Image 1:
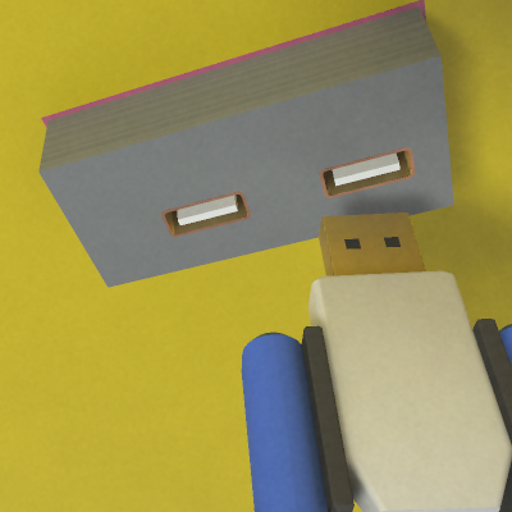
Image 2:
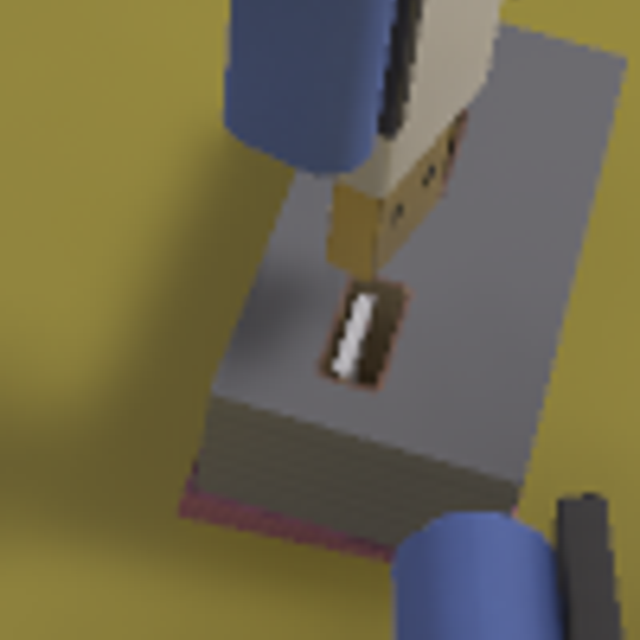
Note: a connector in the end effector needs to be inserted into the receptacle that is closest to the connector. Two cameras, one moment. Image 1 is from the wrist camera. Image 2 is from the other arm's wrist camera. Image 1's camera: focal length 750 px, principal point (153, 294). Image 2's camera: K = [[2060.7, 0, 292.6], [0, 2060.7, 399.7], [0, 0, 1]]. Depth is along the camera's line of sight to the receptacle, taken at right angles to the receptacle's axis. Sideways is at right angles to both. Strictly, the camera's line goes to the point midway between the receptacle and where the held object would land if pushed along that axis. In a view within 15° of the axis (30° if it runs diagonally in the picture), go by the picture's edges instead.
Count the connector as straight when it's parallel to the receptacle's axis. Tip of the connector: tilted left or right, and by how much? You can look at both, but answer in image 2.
Right by 3.1°
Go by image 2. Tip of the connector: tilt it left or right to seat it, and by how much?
Left by 3.1°
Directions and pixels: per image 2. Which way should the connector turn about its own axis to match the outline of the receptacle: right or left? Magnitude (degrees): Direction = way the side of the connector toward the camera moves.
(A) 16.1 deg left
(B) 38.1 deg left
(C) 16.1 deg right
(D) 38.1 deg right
C
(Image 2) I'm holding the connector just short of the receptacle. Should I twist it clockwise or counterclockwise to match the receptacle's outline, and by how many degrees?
Counterclockwise, 16.1 degrees.
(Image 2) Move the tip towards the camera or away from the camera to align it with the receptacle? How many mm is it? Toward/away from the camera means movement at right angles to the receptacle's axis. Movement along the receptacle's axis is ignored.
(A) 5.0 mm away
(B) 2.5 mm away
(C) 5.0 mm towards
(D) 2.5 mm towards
D
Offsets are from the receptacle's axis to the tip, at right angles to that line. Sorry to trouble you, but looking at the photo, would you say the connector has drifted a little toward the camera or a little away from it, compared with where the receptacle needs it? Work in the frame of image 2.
away
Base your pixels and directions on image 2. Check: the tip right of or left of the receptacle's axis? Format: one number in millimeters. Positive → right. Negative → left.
-0.5
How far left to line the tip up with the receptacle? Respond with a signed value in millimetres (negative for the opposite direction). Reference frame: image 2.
-0.5
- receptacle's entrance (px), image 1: (367, 173)
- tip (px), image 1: (362, 224)
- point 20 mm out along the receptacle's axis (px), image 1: (394, 270)
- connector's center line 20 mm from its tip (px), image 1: (391, 339)
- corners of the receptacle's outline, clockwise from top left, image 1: (322, 171), (408, 149), (412, 175), (328, 196)
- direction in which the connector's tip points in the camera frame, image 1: [0.00, -0.78, 0.63]
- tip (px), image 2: (381, 232)
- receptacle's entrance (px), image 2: (365, 330)
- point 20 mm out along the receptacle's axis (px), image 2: (405, 162)
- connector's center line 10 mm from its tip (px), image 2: (395, 143)
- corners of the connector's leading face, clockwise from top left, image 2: (393, 181), (438, 203), (370, 285), (322, 262)
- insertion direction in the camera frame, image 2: [-0.13, 0.64, 0.76]
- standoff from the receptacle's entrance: 9.5 mm
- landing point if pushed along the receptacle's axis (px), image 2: (363, 309)
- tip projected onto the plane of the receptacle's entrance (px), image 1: (351, 181)
